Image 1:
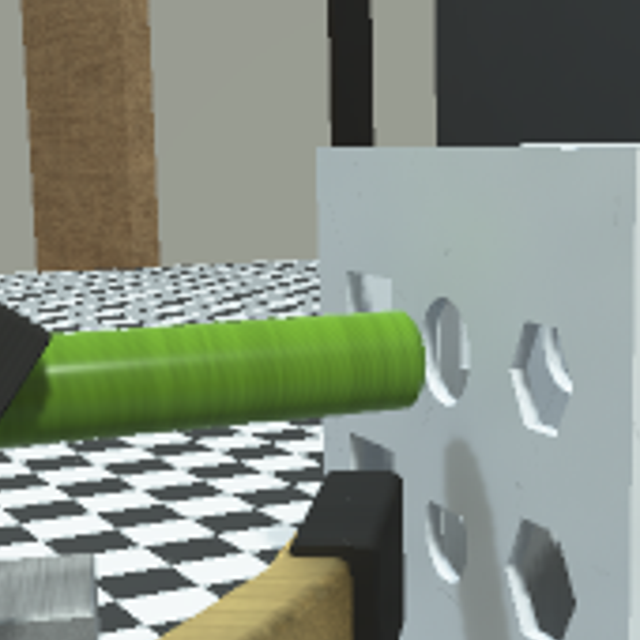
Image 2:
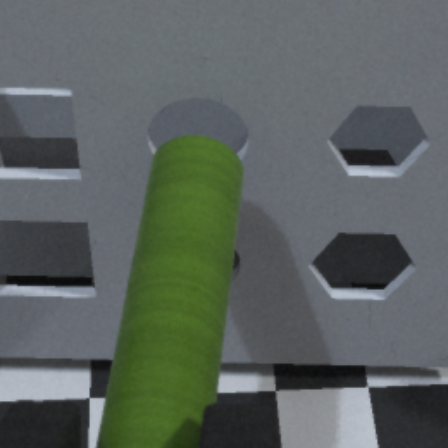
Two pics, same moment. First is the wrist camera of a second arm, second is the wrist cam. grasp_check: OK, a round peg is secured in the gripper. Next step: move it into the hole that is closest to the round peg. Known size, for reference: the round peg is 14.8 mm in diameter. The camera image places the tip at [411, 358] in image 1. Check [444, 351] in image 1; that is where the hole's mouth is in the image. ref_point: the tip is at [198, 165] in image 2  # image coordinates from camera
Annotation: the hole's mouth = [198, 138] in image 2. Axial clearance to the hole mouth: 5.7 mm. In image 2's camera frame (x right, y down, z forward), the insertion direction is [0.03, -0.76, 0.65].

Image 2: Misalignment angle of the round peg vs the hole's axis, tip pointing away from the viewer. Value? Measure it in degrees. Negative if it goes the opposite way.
-1
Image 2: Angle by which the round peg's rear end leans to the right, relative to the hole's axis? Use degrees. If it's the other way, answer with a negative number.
-4
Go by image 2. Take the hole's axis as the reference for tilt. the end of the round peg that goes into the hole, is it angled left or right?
right
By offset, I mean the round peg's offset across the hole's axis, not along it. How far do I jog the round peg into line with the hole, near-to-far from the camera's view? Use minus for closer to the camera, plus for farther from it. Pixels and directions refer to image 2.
-0.7 mm
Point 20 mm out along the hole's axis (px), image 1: [321, 360]
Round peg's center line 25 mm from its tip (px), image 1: [247, 372]
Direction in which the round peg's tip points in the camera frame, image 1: [0.90, -0.09, 0.42]
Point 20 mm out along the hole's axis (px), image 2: [192, 225]
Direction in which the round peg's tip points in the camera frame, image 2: [0.09, -0.77, 0.63]
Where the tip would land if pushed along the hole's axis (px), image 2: [199, 142]
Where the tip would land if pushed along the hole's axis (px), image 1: [445, 356]
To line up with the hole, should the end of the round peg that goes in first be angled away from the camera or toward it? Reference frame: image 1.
away
